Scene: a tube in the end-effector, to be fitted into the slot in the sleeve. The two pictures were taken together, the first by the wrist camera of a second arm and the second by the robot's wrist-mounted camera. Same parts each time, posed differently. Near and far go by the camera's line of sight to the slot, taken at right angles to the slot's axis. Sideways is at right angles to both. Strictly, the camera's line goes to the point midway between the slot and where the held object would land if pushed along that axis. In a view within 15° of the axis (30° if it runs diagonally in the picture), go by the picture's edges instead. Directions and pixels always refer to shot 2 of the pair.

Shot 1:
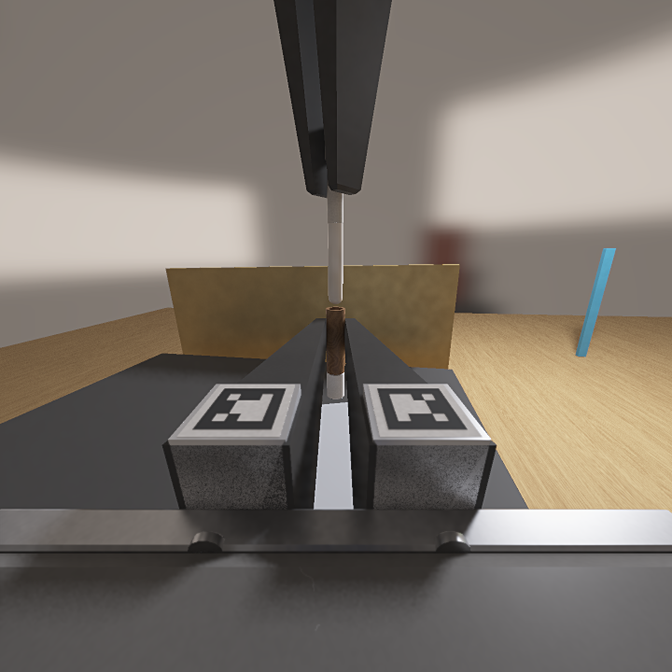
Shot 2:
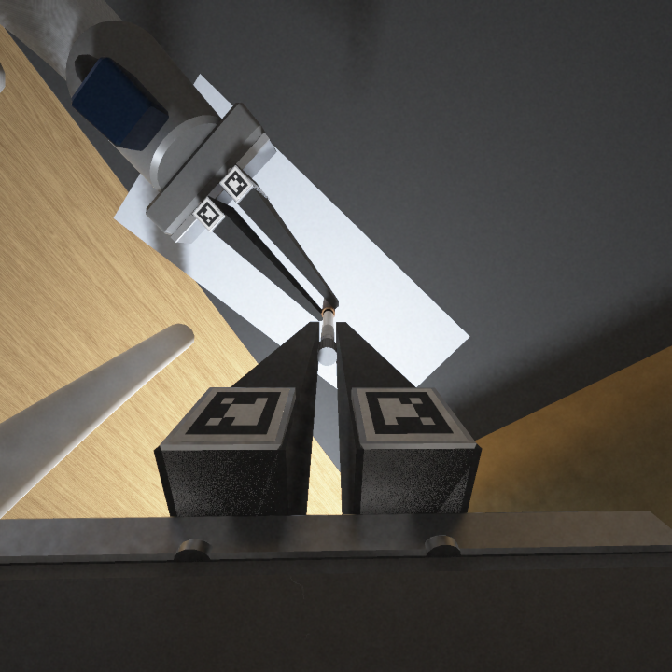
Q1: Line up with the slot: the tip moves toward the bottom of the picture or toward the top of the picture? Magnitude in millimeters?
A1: 0.0 mm
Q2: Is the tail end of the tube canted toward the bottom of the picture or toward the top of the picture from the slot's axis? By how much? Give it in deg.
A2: 0 deg
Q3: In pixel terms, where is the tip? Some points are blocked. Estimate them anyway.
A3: (328, 314)
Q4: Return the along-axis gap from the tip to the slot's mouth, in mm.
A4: 2.7

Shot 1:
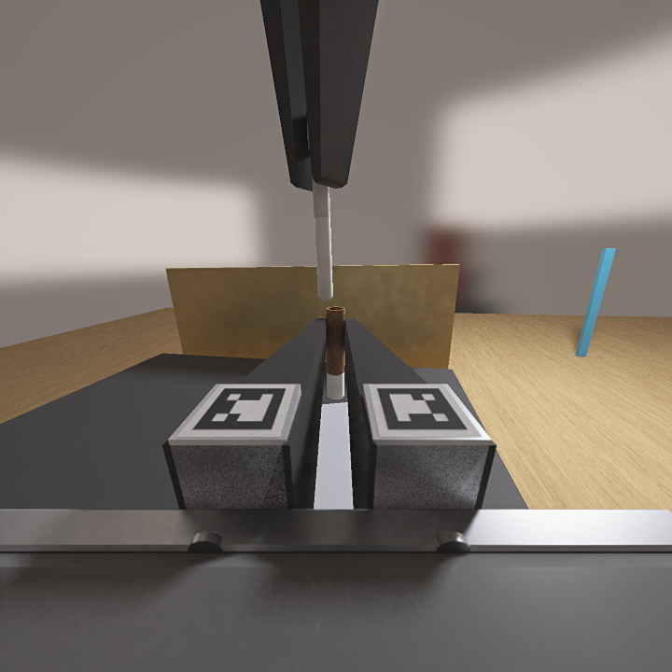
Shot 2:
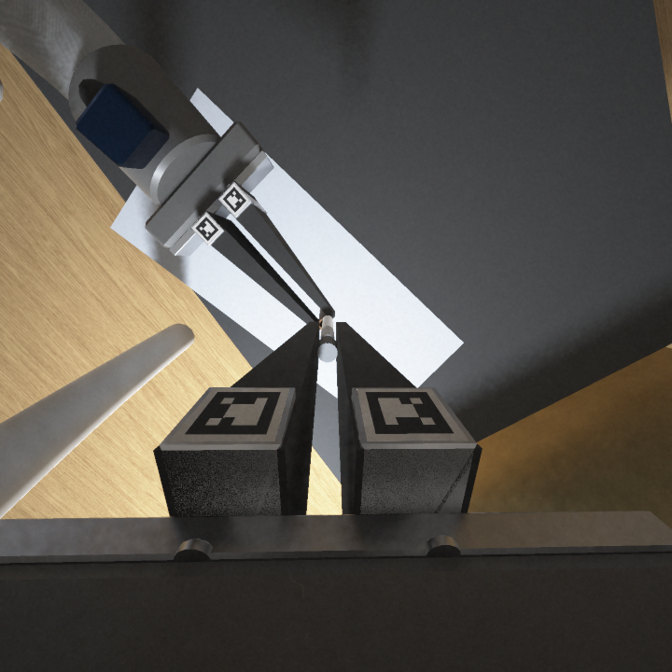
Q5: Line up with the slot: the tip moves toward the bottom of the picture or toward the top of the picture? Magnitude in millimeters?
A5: 5.8 mm down
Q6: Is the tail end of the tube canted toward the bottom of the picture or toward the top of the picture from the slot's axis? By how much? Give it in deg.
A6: 3 deg up
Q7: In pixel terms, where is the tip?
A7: (327, 319)
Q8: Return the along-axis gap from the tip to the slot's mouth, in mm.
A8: 4.9

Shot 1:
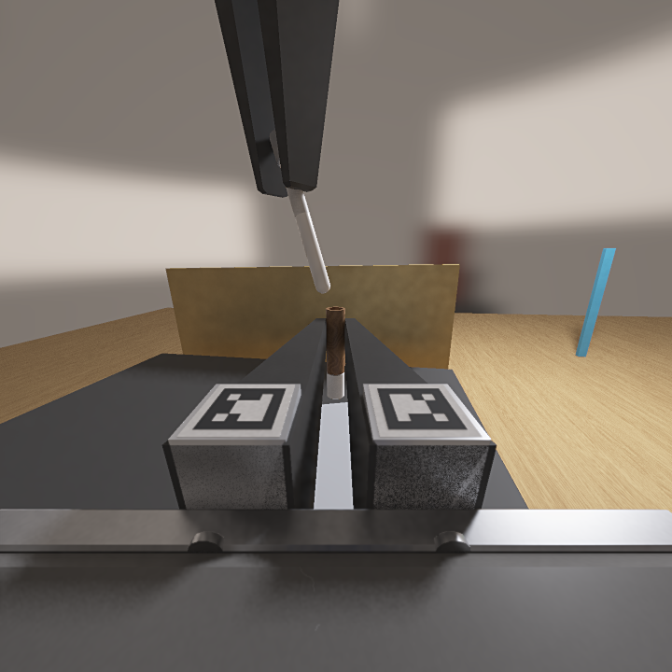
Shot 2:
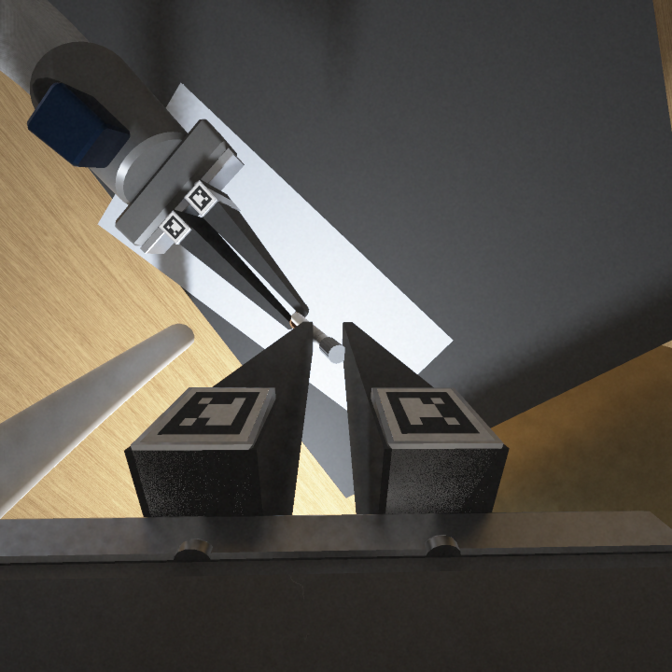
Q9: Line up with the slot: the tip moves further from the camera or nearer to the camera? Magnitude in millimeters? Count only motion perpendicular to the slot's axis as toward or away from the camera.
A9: 7.7 mm further
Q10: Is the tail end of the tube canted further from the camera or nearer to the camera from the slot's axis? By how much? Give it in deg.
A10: 11 deg nearer
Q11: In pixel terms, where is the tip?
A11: (295, 316)
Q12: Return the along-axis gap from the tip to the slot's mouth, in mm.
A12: 10.0

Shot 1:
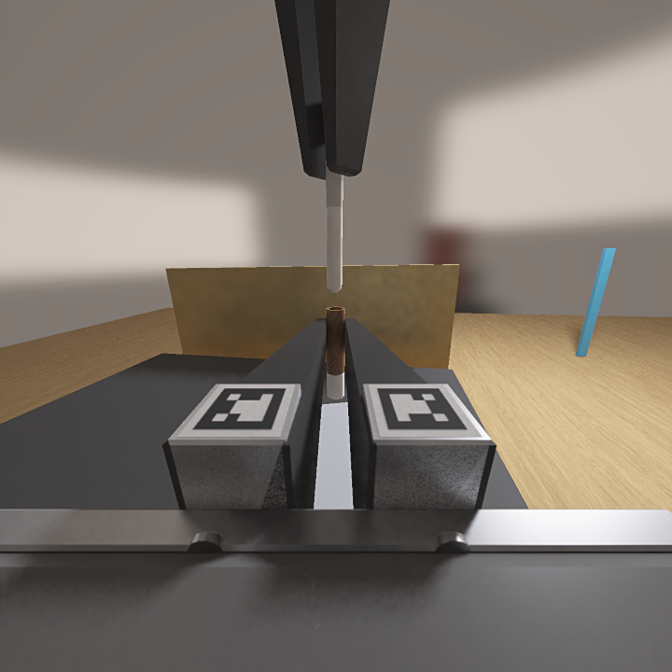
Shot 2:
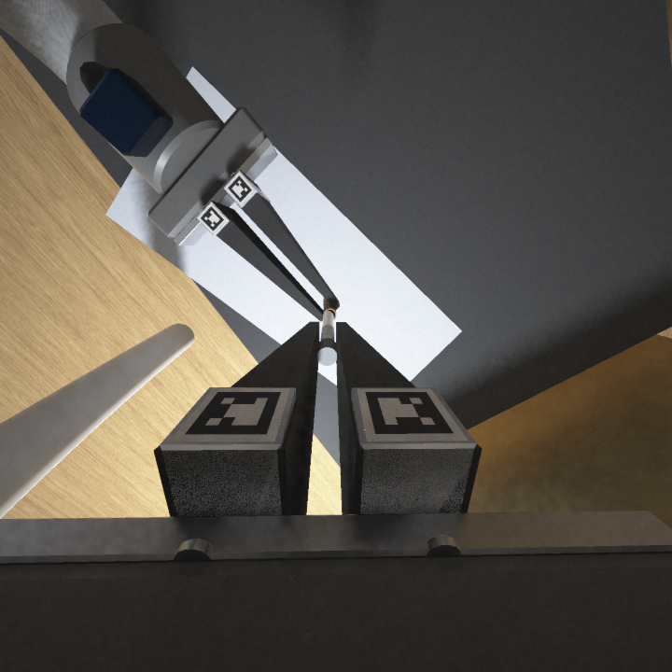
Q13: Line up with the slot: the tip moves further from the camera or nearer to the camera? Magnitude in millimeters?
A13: 3.0 mm further
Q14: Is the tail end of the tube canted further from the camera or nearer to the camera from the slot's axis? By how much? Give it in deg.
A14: 2 deg nearer
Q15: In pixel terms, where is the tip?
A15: (328, 314)
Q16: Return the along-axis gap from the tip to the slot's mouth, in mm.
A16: 9.8

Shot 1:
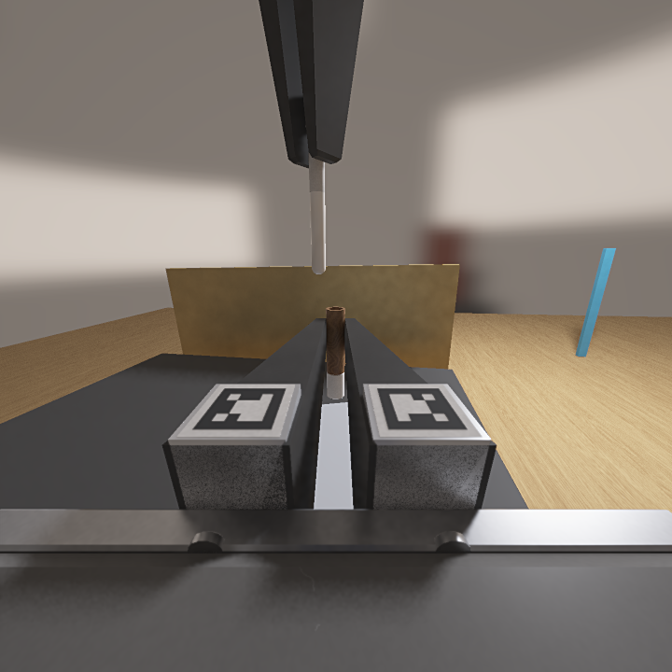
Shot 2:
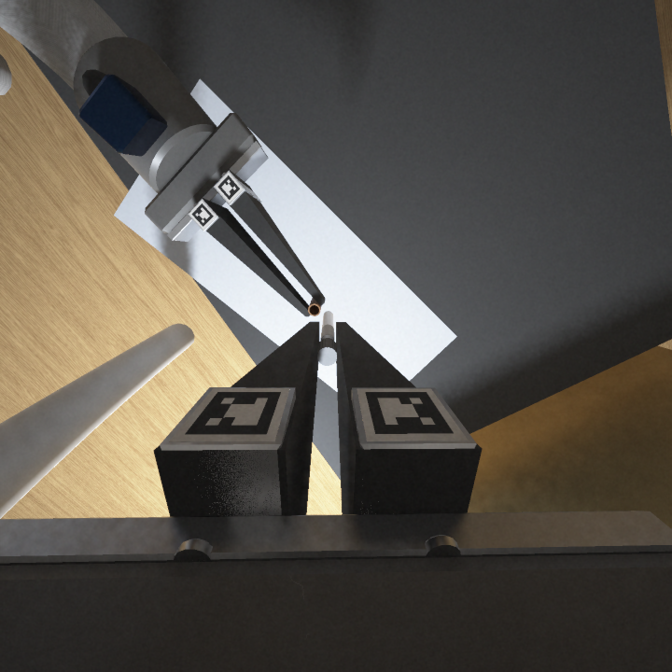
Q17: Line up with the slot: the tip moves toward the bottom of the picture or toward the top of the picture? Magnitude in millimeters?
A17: 0.4 mm down
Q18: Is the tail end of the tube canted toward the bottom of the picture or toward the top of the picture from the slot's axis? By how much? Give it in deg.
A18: 0 deg
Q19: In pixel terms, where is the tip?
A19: (328, 314)
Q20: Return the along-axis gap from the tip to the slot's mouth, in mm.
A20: 19.2
